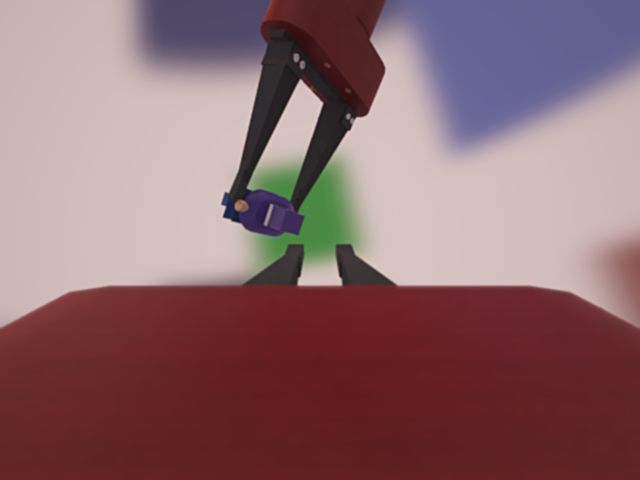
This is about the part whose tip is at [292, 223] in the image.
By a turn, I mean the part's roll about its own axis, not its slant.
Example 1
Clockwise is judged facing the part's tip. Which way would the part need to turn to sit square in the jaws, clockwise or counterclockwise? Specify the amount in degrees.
6° clockwise
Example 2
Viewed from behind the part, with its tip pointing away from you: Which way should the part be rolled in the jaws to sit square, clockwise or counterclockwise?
Counterclockwise
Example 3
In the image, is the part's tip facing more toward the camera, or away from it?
Toward
